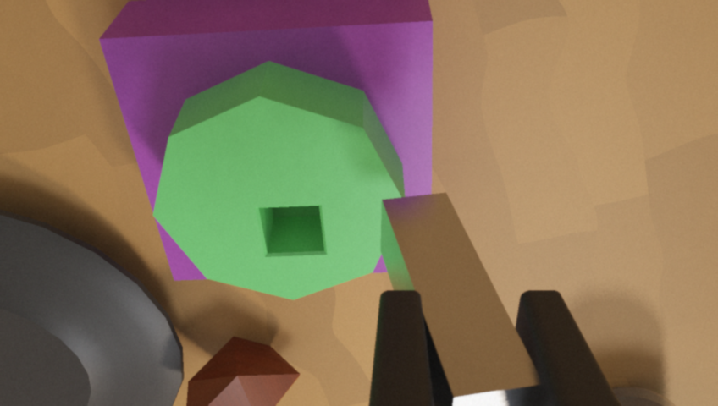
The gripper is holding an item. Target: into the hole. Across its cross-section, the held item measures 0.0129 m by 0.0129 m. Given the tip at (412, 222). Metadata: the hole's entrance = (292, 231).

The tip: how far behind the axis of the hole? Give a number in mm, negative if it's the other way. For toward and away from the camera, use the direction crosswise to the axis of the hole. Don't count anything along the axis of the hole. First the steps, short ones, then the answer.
Tip at (412, 222), hole at (292, 231)
Gap along the axis ≈ 12.3 mm
Pushed straight in, it lands at (409, 186)
Its miss has a component of 49.3 px toward the viewer
Scale that way ≈ 3.58 px/mm
Offset = 49.3 / 3.58 = 13.8 mm
Answer: -13.8
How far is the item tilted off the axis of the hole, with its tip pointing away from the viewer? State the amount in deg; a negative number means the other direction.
1
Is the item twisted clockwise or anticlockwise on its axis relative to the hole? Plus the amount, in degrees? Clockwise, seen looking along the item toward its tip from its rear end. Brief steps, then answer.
Across its tip, its midline runs from (381, 225) to (443, 218)
Matched to the hole, that would run from (381, 227) to (443, 216)
So it's rolled about 3° clockwise
Answer: 3° clockwise
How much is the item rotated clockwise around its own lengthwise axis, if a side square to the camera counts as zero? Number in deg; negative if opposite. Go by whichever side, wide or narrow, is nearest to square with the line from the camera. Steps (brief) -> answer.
Across its tip, its midline runs from (381, 225) to (443, 218)
Square to the camera, that would run from (382, 234) to (442, 209)
So it's rolled about 20° clockwise
Answer: 20
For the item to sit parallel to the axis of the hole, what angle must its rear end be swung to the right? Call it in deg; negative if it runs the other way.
-11
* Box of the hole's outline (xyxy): [258, 207, 324, 255]
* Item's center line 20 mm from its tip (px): (440, 290)
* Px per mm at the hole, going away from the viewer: 3.4
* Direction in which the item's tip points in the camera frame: [-0.18, -0.58, 0.79]
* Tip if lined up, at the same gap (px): (287, 268)
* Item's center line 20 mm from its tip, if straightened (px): (418, 293)
